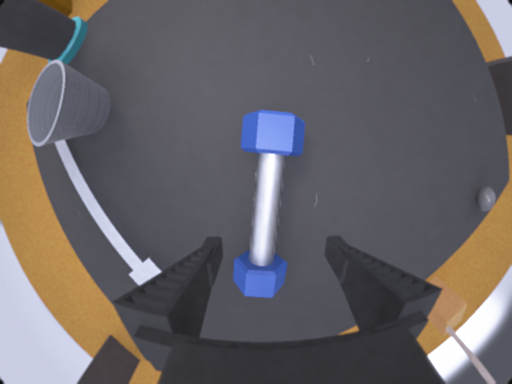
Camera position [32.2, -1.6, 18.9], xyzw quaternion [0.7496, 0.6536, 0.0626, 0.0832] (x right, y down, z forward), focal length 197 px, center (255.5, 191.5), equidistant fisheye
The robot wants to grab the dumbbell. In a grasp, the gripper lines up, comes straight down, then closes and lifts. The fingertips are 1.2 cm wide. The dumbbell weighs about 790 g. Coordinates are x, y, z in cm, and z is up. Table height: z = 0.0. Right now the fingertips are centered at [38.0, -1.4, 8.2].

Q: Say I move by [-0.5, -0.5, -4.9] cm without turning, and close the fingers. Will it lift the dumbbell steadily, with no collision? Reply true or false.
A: false
